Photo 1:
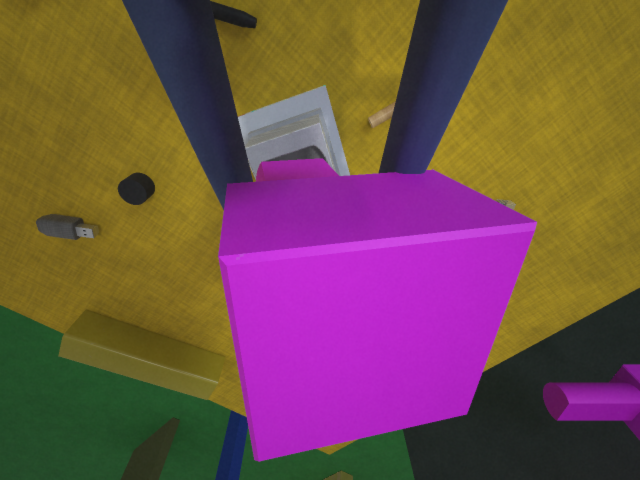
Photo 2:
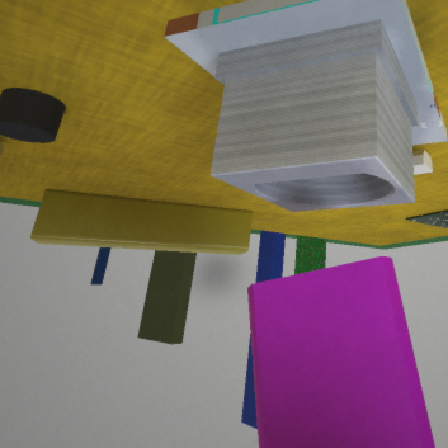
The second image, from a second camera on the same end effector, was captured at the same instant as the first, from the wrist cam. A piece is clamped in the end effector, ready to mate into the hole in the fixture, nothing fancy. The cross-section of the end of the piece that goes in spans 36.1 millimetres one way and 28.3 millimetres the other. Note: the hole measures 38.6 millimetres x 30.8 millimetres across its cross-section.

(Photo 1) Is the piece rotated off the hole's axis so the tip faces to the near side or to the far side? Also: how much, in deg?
Far side, 5°
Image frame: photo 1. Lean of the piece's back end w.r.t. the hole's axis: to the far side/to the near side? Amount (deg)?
Near side, 5°
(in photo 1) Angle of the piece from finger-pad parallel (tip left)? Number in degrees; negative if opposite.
12
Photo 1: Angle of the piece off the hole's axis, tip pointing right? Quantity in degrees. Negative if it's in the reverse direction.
-11
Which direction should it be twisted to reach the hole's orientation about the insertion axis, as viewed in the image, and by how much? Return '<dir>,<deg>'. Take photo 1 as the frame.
counterclockwise,18
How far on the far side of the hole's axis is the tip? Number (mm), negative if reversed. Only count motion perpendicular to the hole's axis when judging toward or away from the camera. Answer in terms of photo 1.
-4.5
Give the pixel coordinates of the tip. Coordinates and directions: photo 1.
[293, 180]
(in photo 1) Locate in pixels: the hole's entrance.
[294, 173]
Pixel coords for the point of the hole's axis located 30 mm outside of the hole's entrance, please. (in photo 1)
[291, 194]
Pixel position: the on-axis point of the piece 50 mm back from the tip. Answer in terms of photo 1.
[313, 223]
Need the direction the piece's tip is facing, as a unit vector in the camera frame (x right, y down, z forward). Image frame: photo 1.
[-0.20, -0.46, 0.86]
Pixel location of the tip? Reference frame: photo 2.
[322, 275]
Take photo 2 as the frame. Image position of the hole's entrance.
[324, 191]
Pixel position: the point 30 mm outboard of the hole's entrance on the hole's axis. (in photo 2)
[319, 305]
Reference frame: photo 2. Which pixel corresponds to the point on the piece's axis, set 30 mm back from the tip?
[343, 416]
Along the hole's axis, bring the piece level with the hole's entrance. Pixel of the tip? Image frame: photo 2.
[326, 186]
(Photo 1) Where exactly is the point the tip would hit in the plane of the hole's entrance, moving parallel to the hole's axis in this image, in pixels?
[295, 166]
